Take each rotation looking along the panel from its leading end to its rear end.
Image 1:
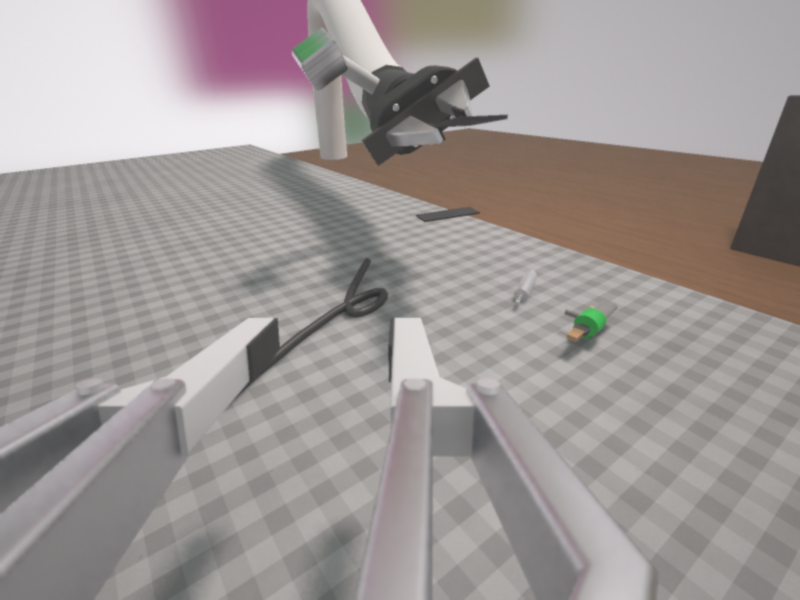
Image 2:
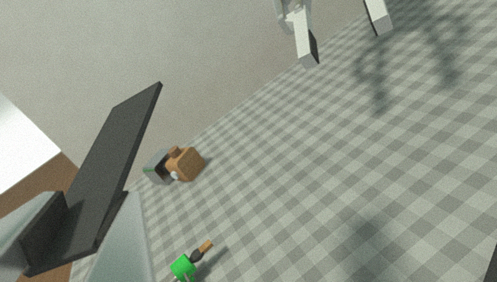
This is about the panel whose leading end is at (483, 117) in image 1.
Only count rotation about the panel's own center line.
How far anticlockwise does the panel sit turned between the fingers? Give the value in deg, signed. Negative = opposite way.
-31

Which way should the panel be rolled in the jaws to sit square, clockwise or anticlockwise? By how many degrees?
anticlockwise, 31°
